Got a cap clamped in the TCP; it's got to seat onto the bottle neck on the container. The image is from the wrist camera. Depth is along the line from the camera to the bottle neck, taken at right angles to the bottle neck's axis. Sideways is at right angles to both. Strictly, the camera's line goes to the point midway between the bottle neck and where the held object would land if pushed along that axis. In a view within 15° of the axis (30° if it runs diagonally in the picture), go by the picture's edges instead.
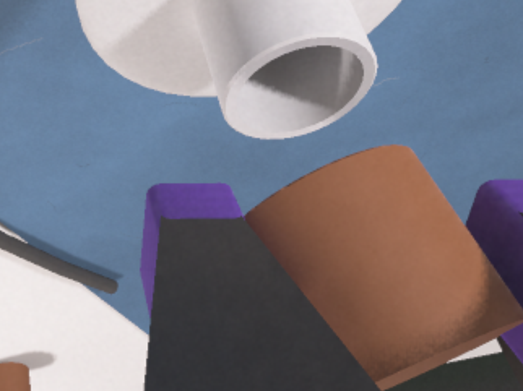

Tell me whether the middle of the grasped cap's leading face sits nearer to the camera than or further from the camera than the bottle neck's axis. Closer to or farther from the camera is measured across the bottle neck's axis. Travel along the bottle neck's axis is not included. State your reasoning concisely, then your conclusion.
Leading end at (312, 205), bottle neck at (298, 92)
Gap along the axis ≈ 11.2 mm
Pushed straight on, it lands at (285, 128)
Its miss has a component of 29.6 px further from the camera
Scale that way ≈ 5.16 px/mm
Offset = 29.6 / 5.16 = 5.7 mm
So: further

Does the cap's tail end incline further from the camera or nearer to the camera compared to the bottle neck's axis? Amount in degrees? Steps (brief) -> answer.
If it were straight, the cap would be seen about 60° from end-on
It's seen about 75° from end-on
Its tail end leans 75 - 60 = 15° further from the camera, so its leading end points nearer to the camera
So: further, 15°

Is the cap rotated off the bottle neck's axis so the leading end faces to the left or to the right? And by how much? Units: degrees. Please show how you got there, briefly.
Leading end at (312, 205)
20 mm back along its center line: (412, 369)
If it were straight, that would be at (371, 373)
The difference has a component of 40.3 px to the right
At about 10.82 px/mm, that's 40.3 / 10.82 = 3.7 mm
Its tail end leans asin(3.7 / 20) = 11° that way, so its leading end points to the left
So: left, 11°

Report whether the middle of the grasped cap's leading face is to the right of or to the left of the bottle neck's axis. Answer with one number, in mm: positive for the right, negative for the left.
-2.8
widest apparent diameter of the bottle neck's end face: 164 px
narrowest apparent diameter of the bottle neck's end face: 93 px
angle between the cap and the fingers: 38°
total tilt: 18°
